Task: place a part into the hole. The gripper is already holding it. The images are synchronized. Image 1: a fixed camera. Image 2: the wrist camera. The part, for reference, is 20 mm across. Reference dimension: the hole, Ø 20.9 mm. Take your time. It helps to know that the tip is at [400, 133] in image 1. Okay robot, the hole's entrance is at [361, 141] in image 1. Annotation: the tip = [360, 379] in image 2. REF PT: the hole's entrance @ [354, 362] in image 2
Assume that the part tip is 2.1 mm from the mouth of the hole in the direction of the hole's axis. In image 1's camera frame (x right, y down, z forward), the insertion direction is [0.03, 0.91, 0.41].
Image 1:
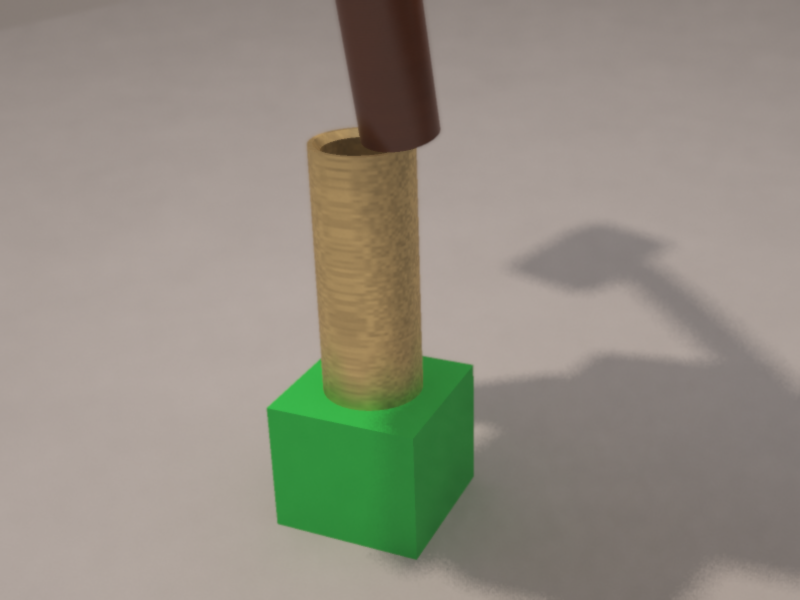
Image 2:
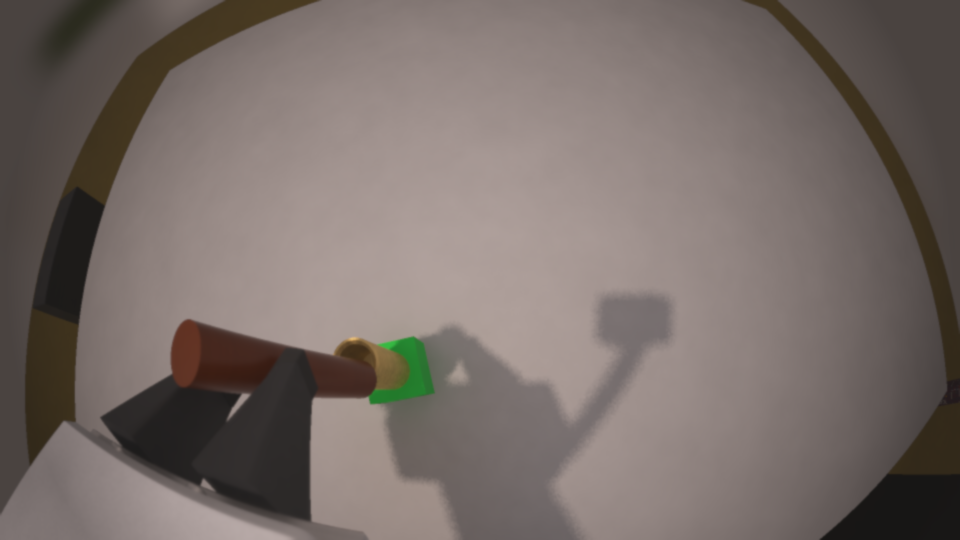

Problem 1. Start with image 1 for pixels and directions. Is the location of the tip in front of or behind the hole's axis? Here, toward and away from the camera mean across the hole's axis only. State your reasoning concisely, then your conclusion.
Image 1: tip at [400, 133], hole at [361, 141]
Image 2: tip at [360, 379], hole at [354, 362]
Let g be the gap along the axis, d the offset away from image 1's camera, and s the offset to the right in image 1
s ≈ 9.6 mm
In image 1 it looks 1.4 mm out along the axis: 0.96 g + 0.28 d - 0.01 s = 1.4
In image 2 it looks 7.9 mm across the axis (down is positive): -0.75 d + 0.66 s = 7.9
Solving: g = 2.2 mm, d = -2.1 mm
=> In front

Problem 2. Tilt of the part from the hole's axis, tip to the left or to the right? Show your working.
Tip at [400, 133]
20 mm back along its center line: [388, 56]
If it were straight, that would be at [397, 51]
The difference has a component of 10.0 px to the left
At about 4.24 px/mm, that's 10.0 / 4.24 = 2.4 mm
Its tail end leans asin(2.4 / 20) = 7° that way, so its tip points to the right
=> Right

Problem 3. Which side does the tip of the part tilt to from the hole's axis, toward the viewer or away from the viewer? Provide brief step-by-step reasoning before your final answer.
If it were straight, the part would be seen about 74° from end-on
It's seen about 66° from end-on
Its tail end leans 74 - 66 = 8° toward the viewer, so its tip points away from the viewer
=> Away
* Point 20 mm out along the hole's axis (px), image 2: [338, 359]
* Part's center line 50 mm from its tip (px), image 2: [294, 372]
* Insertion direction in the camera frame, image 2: [0.04, 0.34, 0.94]
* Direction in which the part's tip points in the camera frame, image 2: [0.23, 0.32, 0.92]
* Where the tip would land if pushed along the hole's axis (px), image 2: [361, 379]
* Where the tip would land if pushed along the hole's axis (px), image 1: [400, 142]
